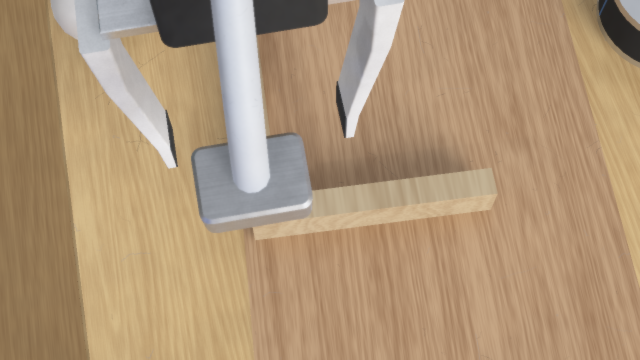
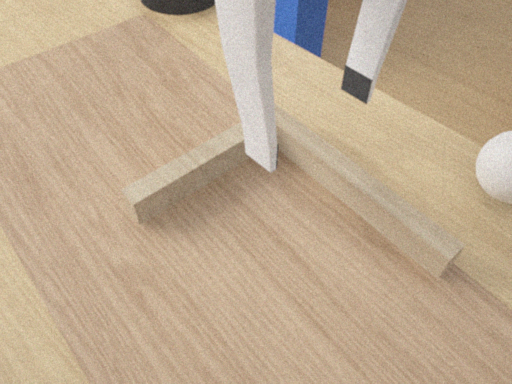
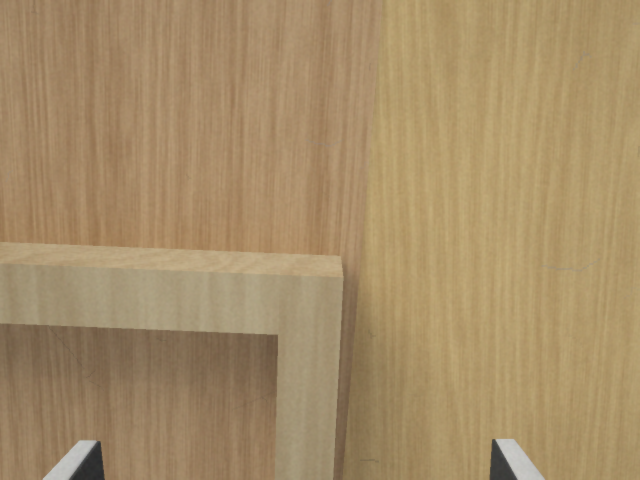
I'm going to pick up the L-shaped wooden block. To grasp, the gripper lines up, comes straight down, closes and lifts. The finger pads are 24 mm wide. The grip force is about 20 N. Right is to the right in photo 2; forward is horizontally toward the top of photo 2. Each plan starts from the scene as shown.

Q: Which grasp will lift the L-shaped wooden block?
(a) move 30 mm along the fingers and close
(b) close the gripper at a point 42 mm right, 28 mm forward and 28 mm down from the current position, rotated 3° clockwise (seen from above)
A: (a)

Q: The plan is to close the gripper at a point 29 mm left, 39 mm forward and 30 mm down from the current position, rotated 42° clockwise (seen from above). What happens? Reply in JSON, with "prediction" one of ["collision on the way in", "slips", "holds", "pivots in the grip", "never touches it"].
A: {"prediction": "slips"}

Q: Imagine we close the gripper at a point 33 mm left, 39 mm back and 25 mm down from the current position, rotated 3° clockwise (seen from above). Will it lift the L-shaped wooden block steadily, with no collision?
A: No.

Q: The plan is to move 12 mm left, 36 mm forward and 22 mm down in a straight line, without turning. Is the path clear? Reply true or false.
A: false

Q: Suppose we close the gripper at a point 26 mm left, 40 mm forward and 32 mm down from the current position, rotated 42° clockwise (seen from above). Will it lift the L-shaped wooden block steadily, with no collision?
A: No

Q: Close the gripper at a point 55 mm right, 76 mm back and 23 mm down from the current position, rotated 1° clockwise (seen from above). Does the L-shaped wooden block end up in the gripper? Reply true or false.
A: true

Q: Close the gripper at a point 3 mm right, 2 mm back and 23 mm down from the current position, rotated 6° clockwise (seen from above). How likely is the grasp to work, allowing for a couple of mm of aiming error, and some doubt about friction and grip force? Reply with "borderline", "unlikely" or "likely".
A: likely

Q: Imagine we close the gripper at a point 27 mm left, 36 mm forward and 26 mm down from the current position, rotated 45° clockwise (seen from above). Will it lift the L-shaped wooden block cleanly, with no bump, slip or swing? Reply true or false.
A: false

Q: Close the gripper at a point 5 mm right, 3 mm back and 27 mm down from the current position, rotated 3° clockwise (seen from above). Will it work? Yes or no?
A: Yes

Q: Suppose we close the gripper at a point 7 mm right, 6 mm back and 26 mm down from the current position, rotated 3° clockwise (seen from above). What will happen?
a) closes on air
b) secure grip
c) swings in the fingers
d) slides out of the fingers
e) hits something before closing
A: b

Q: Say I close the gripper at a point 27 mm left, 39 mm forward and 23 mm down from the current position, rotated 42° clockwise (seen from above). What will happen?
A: It slips out as the fingers close.

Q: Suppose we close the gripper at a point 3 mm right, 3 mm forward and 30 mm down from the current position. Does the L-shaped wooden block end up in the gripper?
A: Yes
